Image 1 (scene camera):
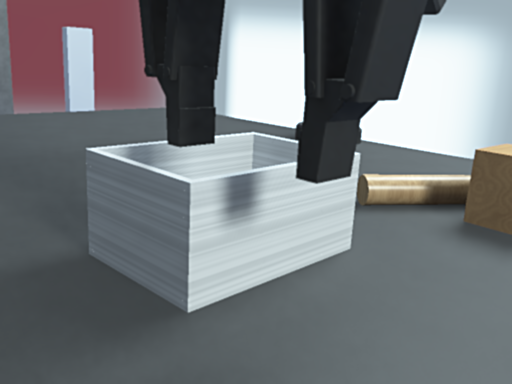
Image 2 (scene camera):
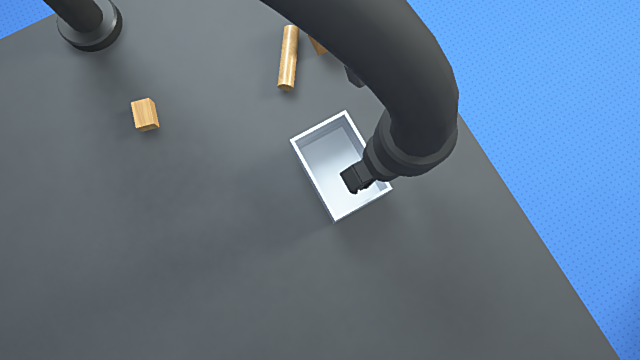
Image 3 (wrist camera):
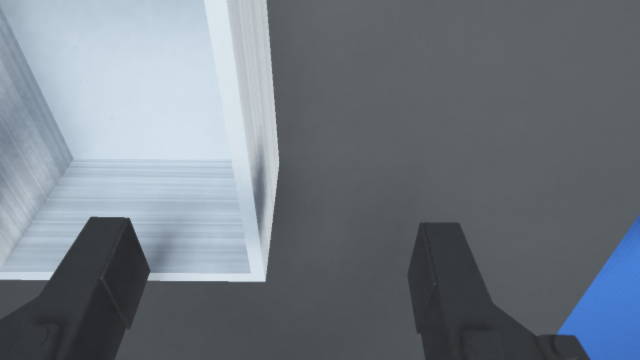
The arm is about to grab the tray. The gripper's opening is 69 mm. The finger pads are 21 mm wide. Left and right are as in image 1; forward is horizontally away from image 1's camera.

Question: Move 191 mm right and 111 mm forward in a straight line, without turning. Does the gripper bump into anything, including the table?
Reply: No.
